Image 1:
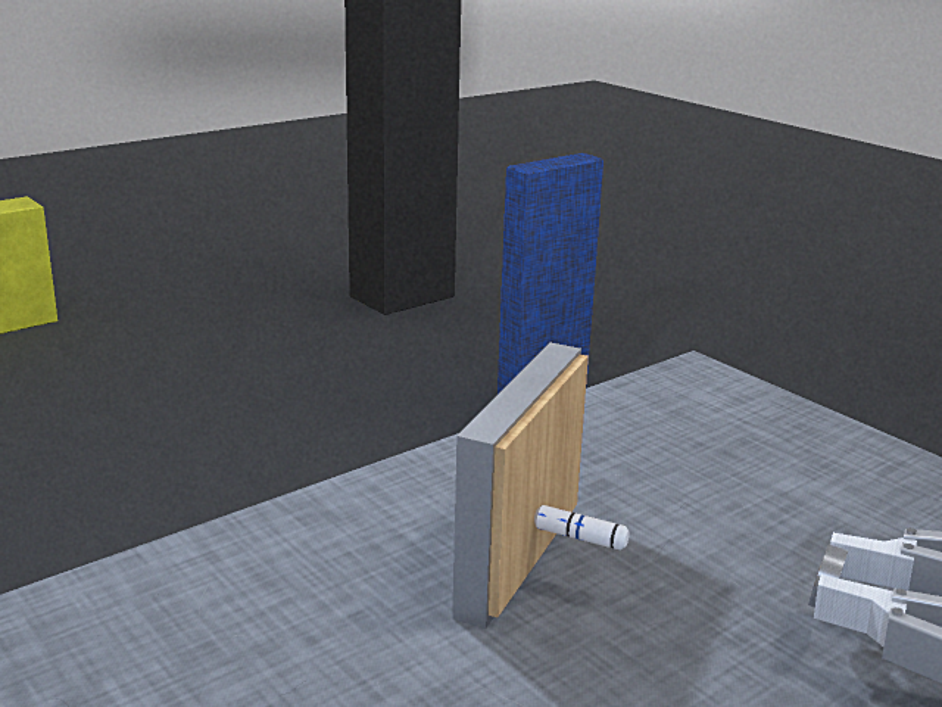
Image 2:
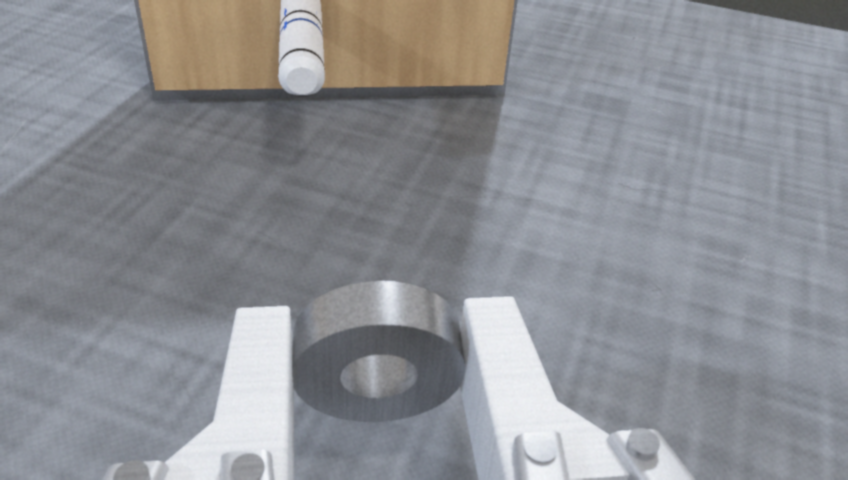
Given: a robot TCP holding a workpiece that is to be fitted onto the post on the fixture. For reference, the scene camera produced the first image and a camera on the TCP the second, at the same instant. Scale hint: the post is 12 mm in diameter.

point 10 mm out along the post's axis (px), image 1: [646, 544]
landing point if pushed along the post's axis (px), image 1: [634, 527]
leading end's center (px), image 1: [818, 574]
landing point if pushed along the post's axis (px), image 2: [351, 82]
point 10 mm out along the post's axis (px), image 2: [302, 101]
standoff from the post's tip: 89 mm
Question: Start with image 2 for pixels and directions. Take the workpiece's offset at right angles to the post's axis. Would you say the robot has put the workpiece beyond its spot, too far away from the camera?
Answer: Yes
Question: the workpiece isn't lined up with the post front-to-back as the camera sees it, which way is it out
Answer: back, away from the camera
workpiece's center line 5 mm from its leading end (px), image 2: [378, 356]
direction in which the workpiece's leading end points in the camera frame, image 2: [-0.08, -0.73, 0.68]
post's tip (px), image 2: [301, 80]
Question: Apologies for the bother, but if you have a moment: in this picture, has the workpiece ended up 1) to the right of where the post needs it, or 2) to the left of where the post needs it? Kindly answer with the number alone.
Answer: 1
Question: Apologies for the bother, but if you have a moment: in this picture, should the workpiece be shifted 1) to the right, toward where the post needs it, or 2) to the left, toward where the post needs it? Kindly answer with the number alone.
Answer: 2
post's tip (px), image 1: [626, 539]
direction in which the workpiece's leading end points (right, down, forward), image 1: [-0.89, -0.29, 0.35]
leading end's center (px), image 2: [376, 333]
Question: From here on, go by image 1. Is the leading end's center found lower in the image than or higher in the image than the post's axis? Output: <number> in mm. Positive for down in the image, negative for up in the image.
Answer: -6
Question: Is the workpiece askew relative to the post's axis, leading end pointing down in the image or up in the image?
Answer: up
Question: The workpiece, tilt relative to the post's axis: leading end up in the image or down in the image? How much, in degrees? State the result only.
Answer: up, 6 degrees
